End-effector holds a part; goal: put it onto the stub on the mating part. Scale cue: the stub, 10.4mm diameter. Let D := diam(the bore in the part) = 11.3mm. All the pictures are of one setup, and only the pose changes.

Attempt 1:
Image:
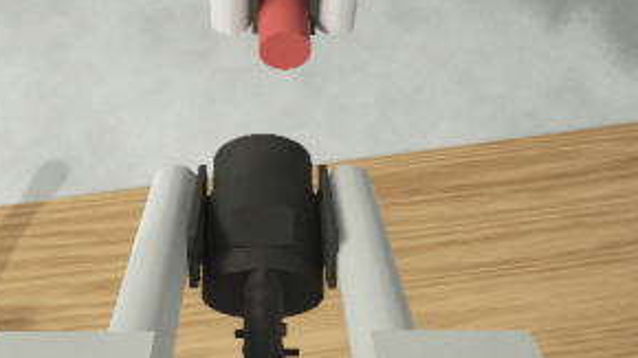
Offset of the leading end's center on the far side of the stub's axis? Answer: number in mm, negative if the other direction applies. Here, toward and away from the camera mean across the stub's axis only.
2.7
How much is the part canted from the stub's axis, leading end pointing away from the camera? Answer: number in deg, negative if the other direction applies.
-2
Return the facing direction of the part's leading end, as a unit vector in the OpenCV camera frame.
[-0.01, -0.85, 0.53]

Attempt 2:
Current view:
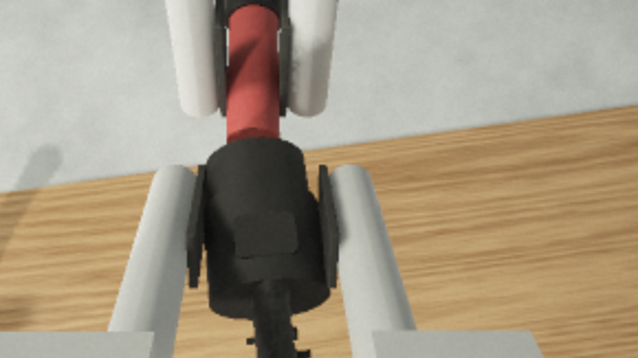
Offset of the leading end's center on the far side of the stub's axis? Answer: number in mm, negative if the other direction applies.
-6.3
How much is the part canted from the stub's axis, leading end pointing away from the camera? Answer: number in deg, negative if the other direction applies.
0
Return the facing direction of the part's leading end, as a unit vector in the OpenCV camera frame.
[-0.10, -0.88, 0.46]

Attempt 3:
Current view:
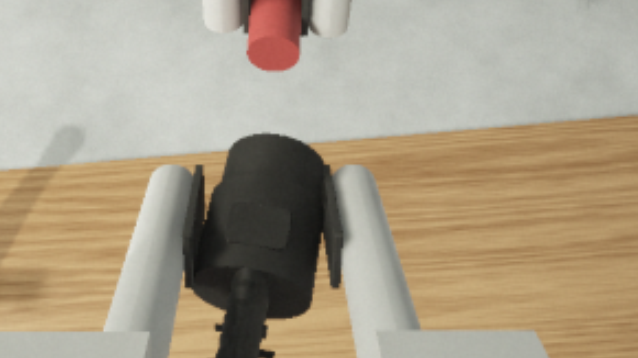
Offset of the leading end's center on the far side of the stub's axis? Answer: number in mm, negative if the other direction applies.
1.7
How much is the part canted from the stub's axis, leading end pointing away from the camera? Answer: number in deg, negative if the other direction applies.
1
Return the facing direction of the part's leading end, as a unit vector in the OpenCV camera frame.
[0.17, -0.84, 0.51]

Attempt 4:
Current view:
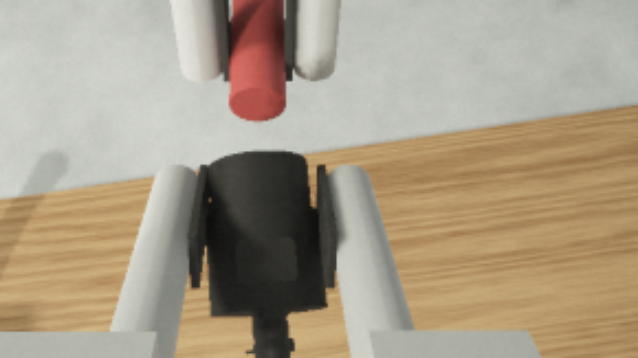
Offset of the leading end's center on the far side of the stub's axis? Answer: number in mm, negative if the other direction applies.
3.1
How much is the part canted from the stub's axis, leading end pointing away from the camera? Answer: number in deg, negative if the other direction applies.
-16
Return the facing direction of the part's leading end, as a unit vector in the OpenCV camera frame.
[-0.08, -0.97, 0.22]

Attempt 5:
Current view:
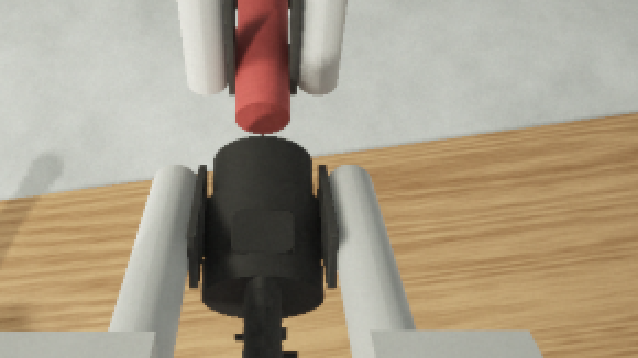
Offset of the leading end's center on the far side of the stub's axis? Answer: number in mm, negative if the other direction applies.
0.0
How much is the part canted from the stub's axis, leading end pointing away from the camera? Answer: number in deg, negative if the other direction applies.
0
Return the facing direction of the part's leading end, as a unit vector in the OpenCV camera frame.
[0.00, -0.87, 0.49]
